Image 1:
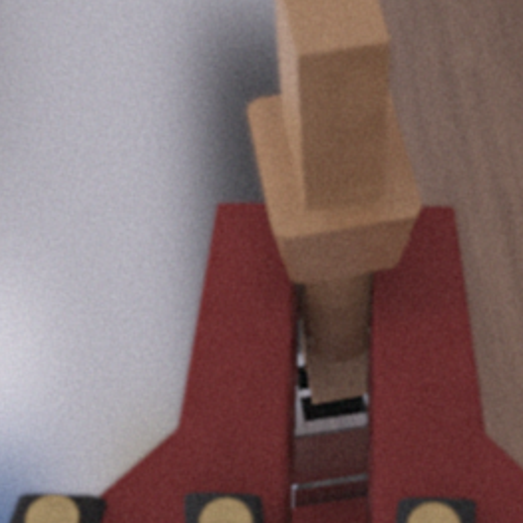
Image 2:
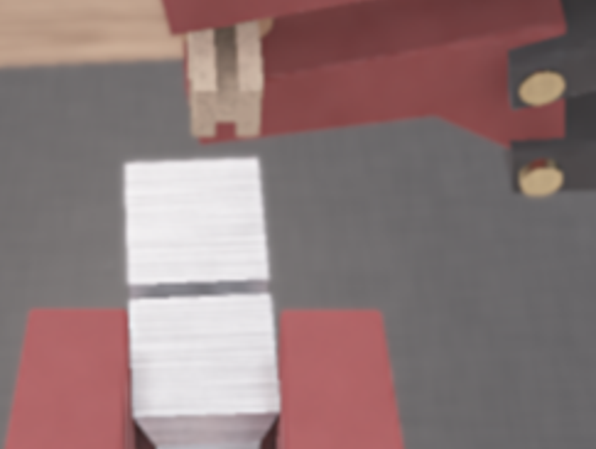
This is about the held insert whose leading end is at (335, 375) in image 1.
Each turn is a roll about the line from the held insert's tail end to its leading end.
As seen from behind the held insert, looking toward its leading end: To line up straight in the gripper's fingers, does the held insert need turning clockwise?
Yes
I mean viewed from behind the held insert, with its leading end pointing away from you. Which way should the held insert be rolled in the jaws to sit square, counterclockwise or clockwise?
Clockwise
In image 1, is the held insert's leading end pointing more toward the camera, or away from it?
Away
